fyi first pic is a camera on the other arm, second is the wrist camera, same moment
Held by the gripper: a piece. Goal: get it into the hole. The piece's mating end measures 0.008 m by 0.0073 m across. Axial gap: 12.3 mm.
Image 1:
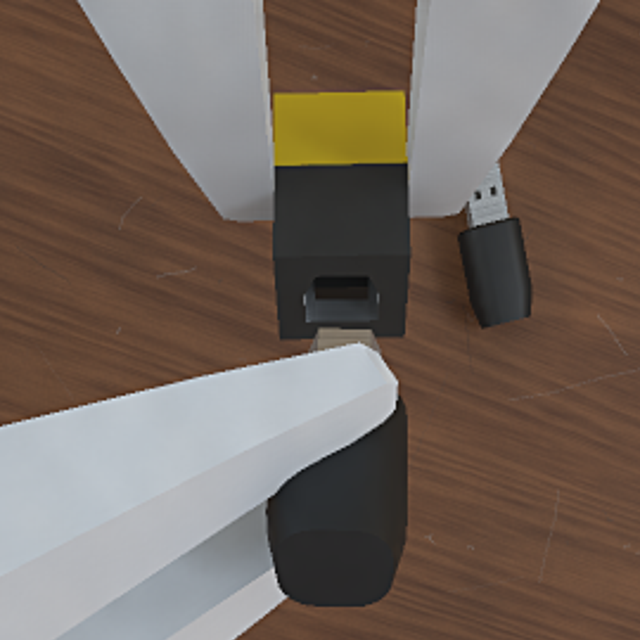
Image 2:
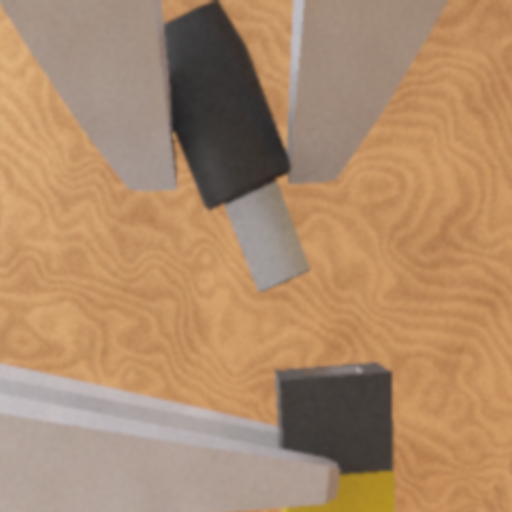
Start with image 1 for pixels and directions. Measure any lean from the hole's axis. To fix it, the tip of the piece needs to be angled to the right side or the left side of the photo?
It needs to be angled to the left side.
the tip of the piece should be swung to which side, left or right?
left
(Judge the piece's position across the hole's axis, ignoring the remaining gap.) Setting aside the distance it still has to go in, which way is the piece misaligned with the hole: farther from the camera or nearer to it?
Nearer
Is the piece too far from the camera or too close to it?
Too close to the camera, by 5.8 mm.
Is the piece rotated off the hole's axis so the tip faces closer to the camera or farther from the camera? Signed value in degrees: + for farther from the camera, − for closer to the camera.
19.2
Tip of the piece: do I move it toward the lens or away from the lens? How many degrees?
Toward the lens, 19.2°
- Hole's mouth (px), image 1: (341, 299)
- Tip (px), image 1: (344, 356)
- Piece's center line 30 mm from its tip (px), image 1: (335, 545)
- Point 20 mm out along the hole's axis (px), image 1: (344, 446)
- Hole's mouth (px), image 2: (330, 370)
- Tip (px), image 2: (283, 280)
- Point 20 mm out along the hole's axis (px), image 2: (324, 215)
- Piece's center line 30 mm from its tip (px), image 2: (193, 49)
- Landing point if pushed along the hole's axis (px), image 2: (288, 374)
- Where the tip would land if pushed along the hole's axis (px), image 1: (343, 265)
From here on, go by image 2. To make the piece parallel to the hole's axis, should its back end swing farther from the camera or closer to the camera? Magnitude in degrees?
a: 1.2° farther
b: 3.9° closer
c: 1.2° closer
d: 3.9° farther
d
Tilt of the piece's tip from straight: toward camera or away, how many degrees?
Away, 3.9°
